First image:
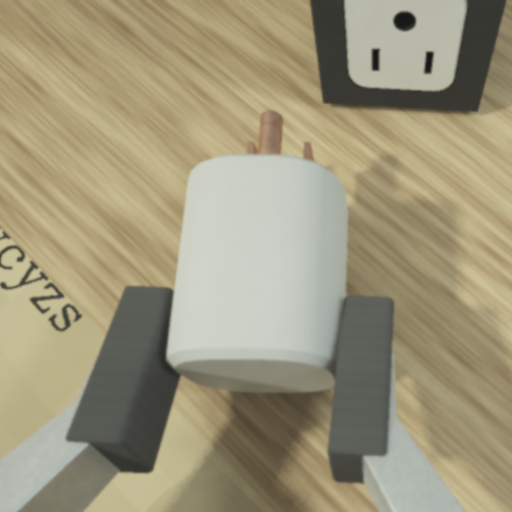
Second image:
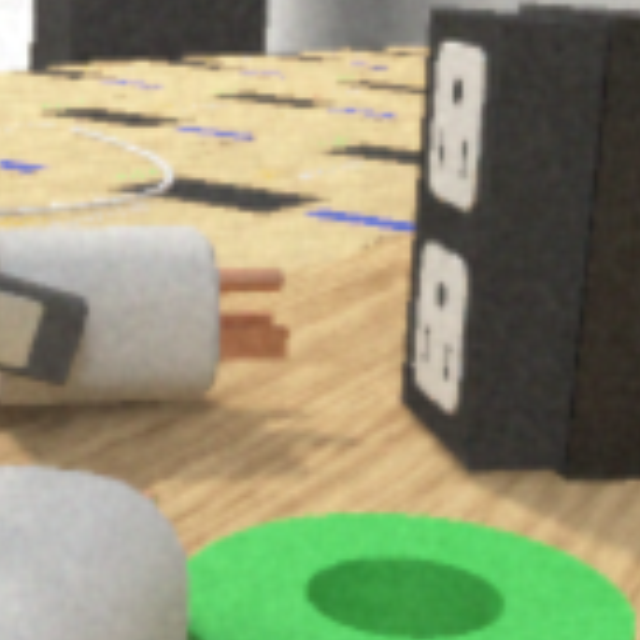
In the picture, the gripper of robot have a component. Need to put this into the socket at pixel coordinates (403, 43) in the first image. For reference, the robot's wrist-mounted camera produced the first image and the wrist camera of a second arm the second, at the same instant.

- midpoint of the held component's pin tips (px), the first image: (277, 134)
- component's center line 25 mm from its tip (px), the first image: (270, 236)
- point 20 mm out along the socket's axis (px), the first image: (400, 115)
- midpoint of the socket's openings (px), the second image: (438, 326)
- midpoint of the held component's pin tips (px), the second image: (280, 309)
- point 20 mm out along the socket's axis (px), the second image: (334, 326)
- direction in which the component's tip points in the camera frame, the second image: [0.95, -0.02, 0.33]
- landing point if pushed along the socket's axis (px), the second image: (396, 309)
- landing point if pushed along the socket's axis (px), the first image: (288, 49)
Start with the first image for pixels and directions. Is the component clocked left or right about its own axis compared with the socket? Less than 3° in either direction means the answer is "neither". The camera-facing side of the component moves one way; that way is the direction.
neither
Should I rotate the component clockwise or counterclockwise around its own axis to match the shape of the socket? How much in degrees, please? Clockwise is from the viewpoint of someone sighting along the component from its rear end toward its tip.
1° clockwise
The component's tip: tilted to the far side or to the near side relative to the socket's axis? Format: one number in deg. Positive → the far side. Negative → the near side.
-1
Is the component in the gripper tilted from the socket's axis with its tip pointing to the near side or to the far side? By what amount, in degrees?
1° to the near side
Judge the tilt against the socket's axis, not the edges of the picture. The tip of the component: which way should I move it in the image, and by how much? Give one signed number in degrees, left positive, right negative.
-2°
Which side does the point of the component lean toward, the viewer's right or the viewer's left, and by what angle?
The viewer's left, 2°
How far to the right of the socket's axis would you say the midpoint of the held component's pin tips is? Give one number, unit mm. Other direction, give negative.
-26
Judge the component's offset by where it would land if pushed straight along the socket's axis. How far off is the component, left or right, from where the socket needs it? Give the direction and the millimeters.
26 mm left
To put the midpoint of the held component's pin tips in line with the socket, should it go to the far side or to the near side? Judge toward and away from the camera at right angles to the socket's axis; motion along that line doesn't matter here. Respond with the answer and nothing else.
near side
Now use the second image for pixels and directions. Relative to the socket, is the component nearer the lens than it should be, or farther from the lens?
Farther
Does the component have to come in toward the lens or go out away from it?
in
